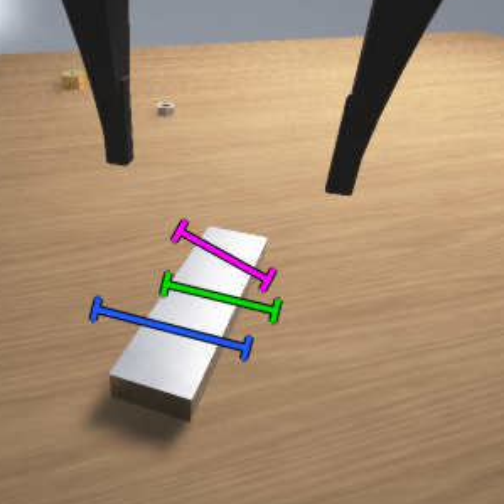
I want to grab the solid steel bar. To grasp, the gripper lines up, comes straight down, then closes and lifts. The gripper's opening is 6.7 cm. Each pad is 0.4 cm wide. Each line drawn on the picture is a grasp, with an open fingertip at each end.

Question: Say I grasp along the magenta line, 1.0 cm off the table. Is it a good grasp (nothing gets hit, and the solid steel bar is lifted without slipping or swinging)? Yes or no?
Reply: No
